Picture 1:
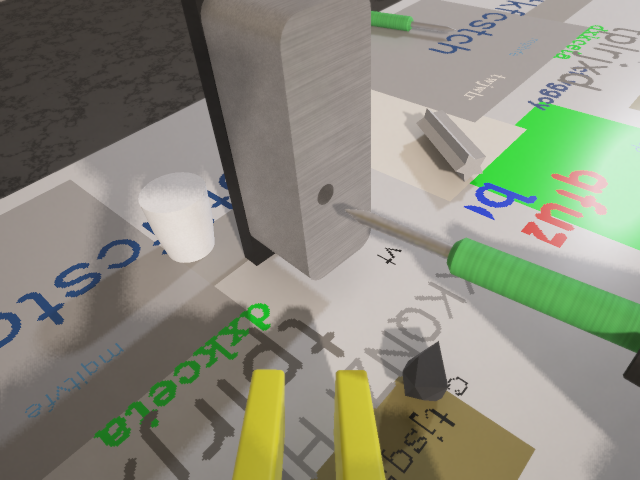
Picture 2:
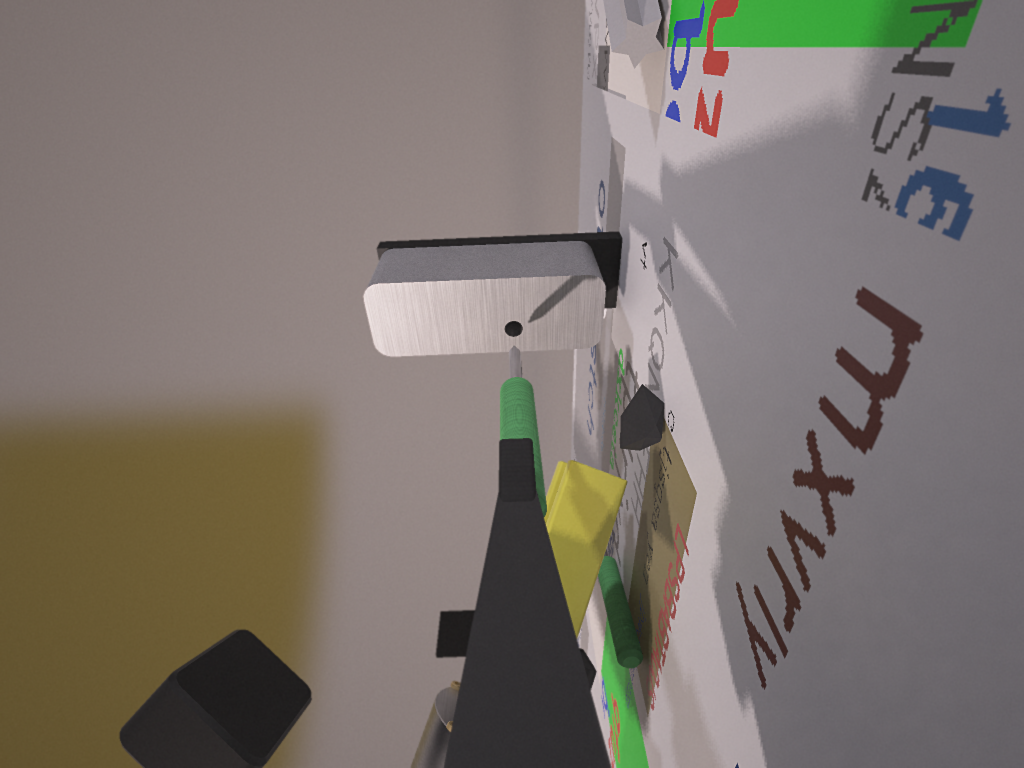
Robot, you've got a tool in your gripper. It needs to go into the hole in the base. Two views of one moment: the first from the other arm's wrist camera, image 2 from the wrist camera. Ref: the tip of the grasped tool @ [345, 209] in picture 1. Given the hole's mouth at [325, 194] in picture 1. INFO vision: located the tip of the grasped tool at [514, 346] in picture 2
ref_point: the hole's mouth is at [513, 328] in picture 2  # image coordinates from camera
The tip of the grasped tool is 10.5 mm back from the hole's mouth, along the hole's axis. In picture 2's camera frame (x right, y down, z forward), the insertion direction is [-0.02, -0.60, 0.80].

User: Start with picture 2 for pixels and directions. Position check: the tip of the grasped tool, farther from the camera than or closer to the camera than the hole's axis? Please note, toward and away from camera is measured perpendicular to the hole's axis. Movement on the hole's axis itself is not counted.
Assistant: Farther

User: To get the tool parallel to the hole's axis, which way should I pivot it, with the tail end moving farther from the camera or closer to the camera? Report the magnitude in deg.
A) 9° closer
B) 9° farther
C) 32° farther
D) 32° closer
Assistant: B

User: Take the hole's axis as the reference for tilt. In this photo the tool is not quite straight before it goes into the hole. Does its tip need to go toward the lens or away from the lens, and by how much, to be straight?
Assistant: Toward the lens, 9°
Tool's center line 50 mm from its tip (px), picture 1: [501, 273]
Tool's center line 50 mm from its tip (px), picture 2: [517, 410]
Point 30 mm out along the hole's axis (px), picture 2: [515, 371]
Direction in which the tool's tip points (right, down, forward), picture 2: [-0.02, -0.46, 0.89]
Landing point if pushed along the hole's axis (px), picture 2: [513, 332]
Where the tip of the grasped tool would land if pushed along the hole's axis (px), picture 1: [322, 196]
